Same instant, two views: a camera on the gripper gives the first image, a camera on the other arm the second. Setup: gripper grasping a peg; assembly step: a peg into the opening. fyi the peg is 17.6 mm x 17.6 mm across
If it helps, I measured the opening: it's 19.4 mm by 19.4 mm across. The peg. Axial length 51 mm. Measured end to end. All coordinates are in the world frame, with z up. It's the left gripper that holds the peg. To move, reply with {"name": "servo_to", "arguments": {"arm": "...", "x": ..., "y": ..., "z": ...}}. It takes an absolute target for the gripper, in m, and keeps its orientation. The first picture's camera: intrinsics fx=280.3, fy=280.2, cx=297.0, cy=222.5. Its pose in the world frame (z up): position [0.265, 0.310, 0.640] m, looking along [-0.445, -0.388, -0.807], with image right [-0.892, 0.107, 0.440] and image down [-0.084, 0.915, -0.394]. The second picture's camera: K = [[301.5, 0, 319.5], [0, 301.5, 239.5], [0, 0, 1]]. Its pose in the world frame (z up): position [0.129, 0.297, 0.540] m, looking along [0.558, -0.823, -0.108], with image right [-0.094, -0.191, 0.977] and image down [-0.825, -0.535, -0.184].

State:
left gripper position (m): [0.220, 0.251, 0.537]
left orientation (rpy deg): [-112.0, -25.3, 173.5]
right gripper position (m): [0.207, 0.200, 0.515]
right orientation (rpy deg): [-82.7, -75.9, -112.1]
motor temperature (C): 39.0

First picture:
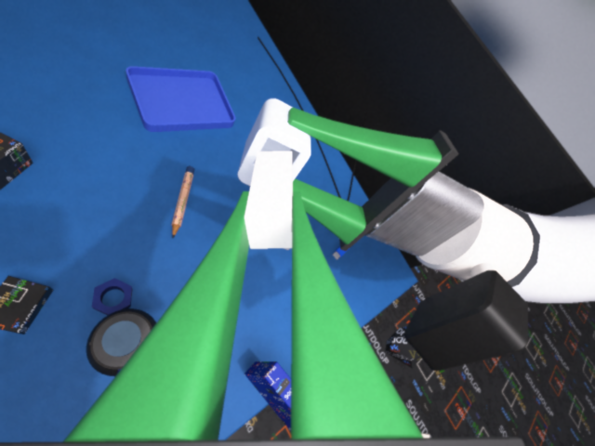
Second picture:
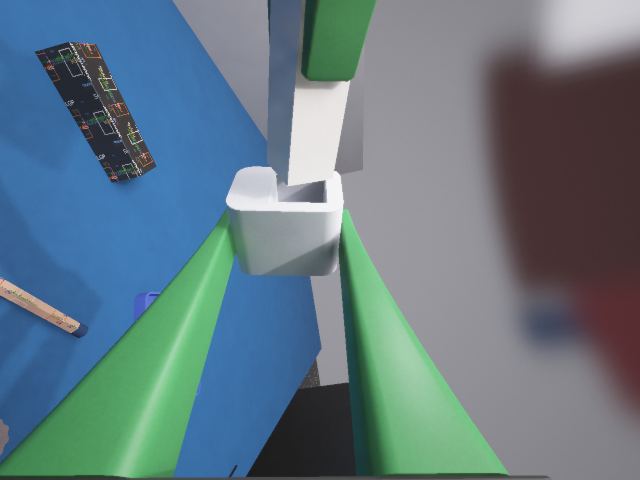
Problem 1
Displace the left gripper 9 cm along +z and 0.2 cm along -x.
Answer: {"name": "servo_to", "arguments": {"arm": "left", "x": 0.218, "y": 0.251, "z": 0.627}}
